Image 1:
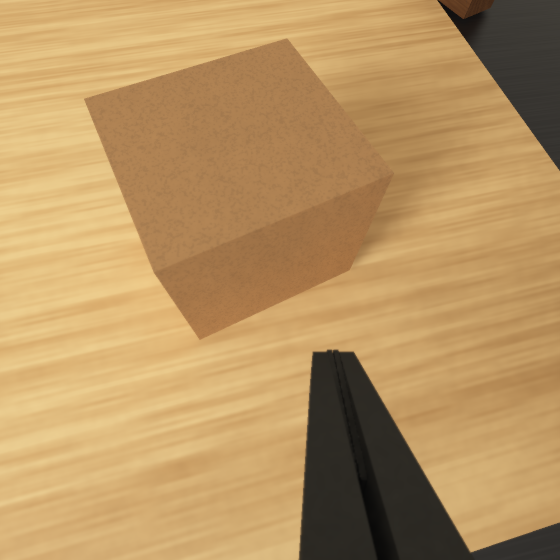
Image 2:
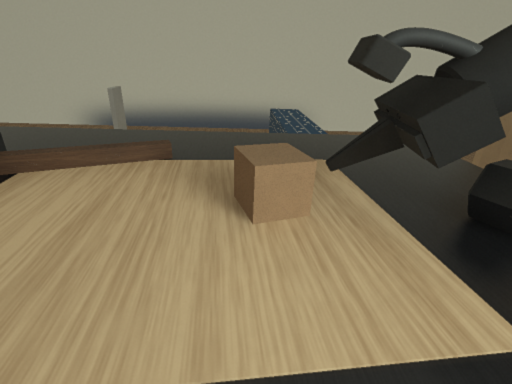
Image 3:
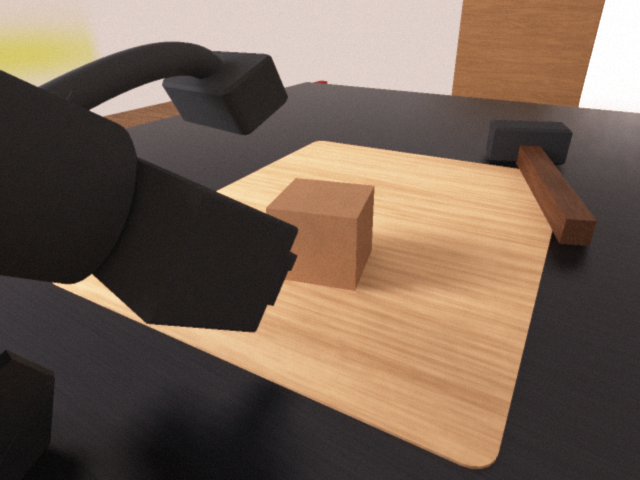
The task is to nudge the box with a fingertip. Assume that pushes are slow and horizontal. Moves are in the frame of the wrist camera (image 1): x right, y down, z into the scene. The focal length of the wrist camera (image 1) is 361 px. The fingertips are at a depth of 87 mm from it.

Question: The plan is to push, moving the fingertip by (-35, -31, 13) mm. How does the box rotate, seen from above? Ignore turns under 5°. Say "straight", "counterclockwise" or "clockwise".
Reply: clockwise

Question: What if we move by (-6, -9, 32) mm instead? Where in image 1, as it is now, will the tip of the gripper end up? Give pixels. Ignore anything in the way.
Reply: (298, 314)

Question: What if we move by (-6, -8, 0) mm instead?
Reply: (306, 331)

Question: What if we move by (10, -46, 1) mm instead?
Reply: (371, 175)

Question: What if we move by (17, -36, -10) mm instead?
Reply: (416, 208)
